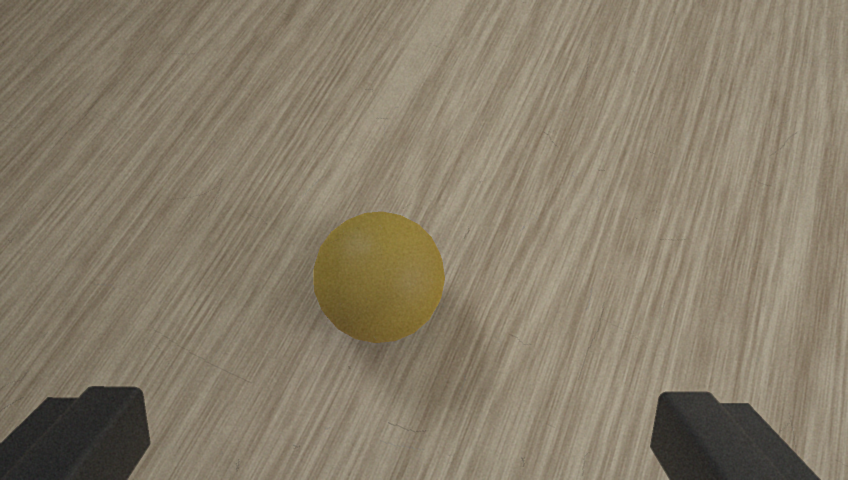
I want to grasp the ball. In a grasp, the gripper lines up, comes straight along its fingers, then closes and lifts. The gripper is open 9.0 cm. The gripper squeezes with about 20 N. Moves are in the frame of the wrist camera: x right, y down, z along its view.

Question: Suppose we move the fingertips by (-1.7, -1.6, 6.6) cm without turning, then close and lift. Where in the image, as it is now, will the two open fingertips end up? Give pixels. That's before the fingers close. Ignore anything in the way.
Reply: (197, 291) and (508, 295)

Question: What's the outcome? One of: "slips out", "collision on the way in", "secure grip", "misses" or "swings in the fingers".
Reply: secure grip
